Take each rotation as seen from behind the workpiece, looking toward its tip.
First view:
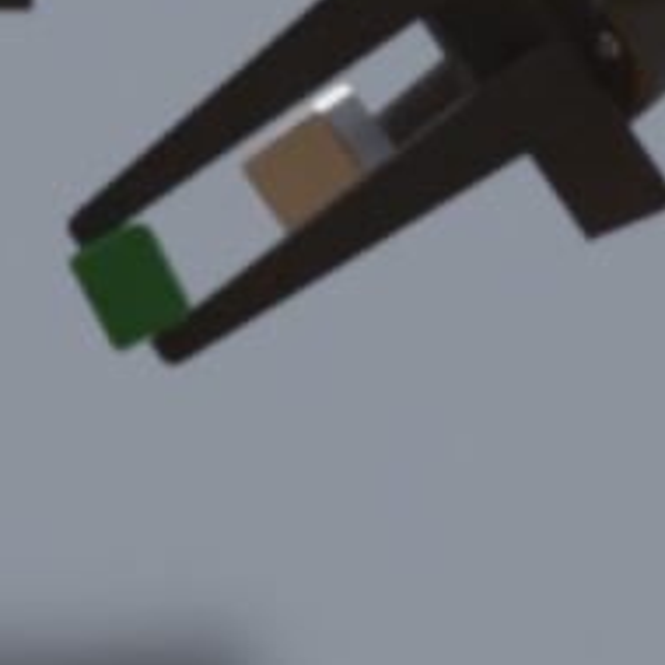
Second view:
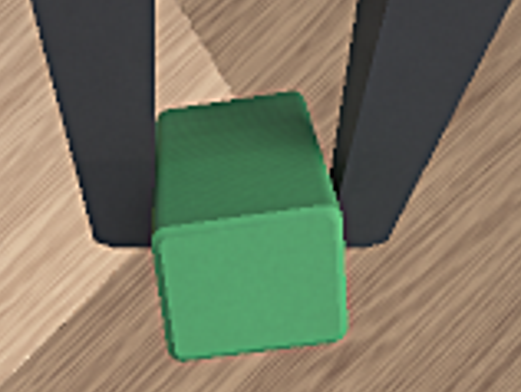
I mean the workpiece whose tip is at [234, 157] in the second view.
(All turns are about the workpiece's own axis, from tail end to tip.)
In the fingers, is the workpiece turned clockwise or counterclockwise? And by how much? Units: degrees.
counterclockwise, 8 deg
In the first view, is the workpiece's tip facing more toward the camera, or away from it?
toward
